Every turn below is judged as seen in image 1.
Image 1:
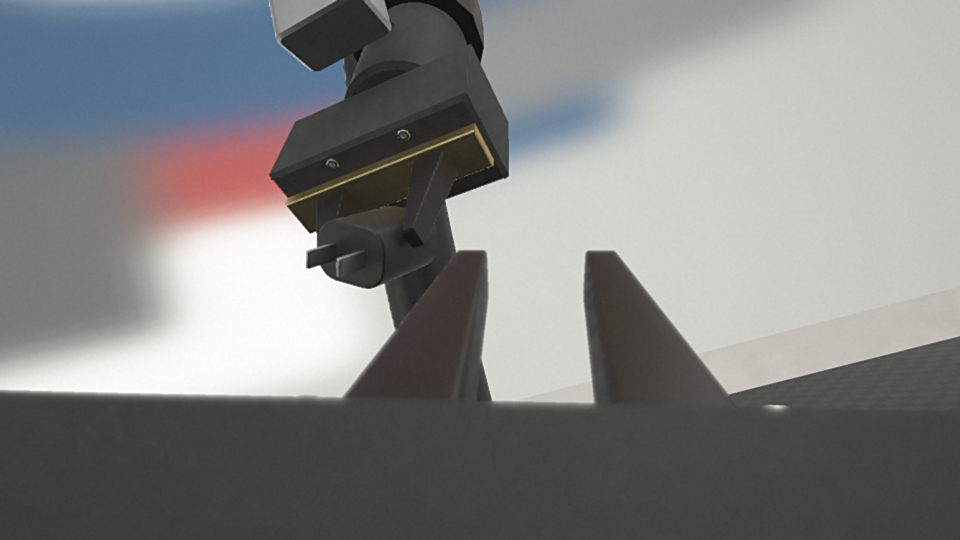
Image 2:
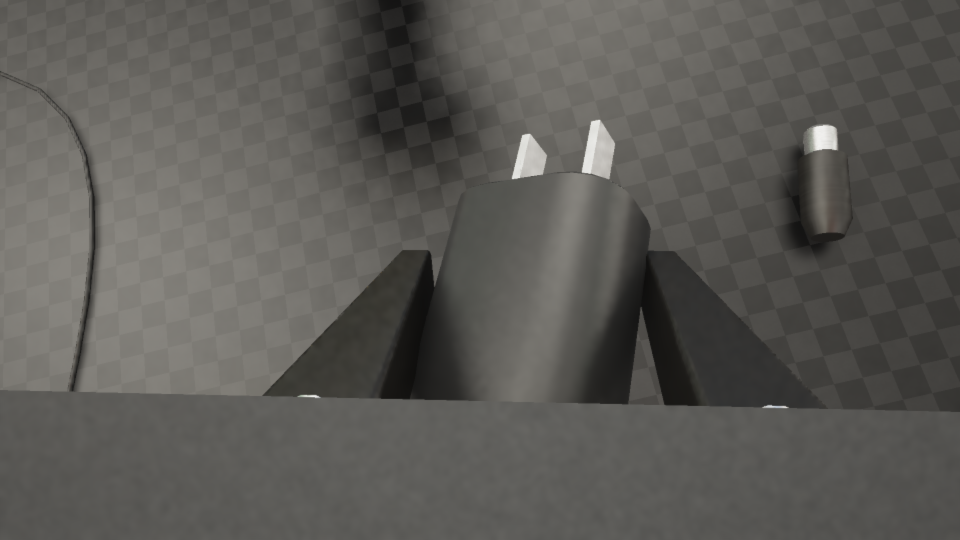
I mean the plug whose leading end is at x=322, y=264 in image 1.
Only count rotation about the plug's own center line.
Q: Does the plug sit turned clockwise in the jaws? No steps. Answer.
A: yes
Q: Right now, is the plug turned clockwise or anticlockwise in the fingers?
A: clockwise
